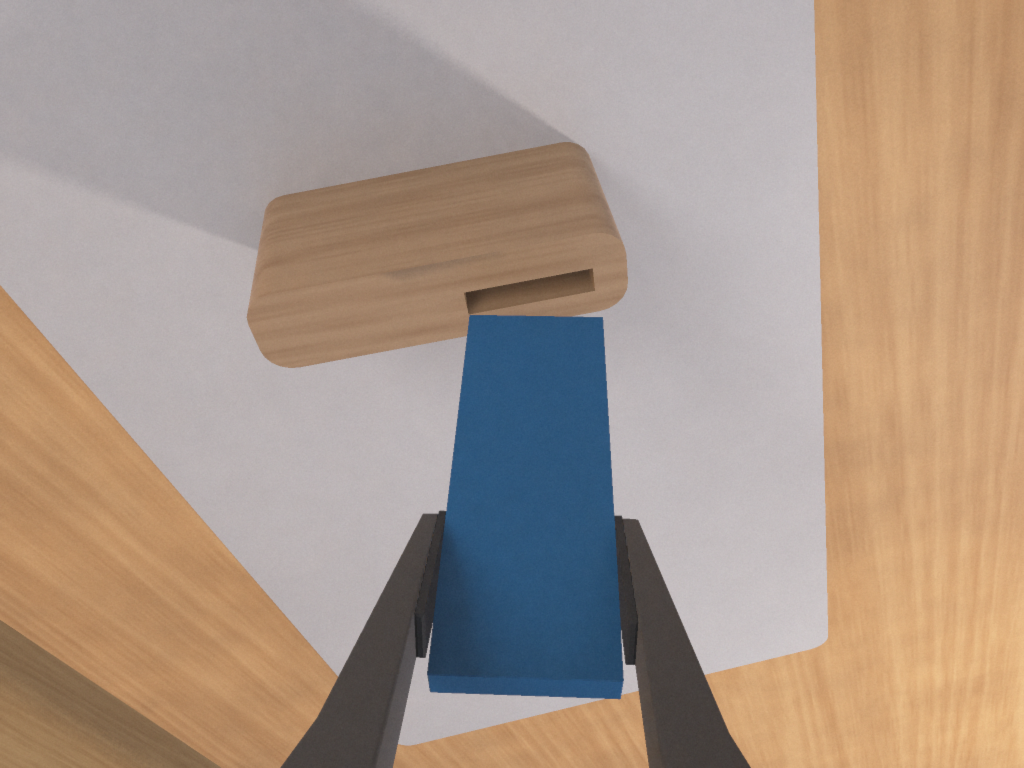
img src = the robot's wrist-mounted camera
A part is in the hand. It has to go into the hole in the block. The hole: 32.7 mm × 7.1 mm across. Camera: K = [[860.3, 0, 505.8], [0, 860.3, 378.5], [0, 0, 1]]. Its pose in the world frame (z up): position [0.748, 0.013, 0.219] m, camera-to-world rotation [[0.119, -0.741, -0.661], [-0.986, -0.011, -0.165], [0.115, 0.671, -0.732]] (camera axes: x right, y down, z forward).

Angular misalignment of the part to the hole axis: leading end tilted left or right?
Right
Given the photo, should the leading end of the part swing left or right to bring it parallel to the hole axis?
Left
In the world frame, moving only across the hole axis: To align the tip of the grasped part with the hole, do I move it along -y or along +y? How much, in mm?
0 mm
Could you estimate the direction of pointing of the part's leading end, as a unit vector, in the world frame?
[0.04, -0.16, -0.99]
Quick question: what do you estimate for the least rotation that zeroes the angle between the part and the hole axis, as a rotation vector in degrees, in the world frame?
[9, 2, 0]
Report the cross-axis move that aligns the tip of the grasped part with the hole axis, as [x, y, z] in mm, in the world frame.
[0.9, -0.1, 0.0]
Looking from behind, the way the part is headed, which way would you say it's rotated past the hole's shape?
Clockwise.
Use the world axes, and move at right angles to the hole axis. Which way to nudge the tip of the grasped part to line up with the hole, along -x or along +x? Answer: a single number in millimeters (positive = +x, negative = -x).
1
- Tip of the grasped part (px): (535, 325)
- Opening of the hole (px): (530, 291)
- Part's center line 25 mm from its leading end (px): (533, 398)
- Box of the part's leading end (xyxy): [469, 314, 603, 336]
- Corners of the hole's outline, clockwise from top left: (463, 292), (592, 268), (595, 290), (468, 314)
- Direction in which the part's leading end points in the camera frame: [0.04, -0.69, 0.72]
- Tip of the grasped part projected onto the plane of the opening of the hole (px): (529, 294)
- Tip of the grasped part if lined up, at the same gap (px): (536, 322)
